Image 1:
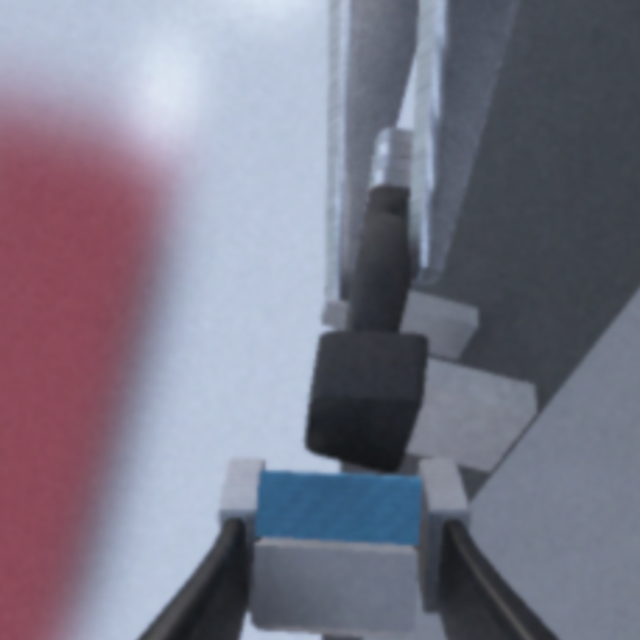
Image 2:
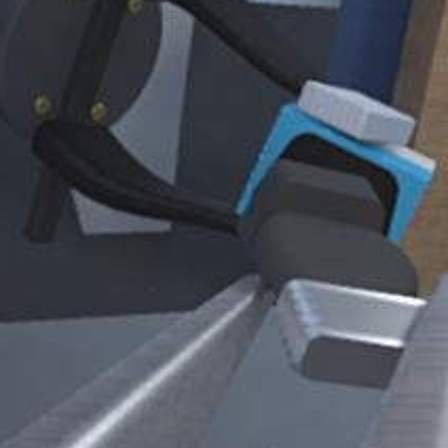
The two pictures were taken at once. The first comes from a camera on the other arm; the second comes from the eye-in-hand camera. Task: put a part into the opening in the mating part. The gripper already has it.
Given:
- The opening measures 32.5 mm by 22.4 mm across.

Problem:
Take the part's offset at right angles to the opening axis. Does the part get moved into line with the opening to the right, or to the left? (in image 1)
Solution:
left
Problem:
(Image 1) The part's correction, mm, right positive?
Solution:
-2 mm
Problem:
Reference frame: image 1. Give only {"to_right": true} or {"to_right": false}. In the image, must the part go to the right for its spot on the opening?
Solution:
{"to_right": false}
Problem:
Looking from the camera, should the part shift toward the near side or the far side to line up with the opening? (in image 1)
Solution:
Far side
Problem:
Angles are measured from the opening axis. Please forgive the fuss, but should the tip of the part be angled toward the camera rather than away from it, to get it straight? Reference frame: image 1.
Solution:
No
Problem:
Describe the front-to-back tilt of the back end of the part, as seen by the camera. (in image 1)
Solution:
Leaning away from the camera
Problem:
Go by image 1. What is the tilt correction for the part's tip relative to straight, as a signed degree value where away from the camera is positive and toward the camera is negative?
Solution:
+25°
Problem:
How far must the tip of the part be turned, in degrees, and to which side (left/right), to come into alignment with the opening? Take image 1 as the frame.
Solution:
4 degrees, right
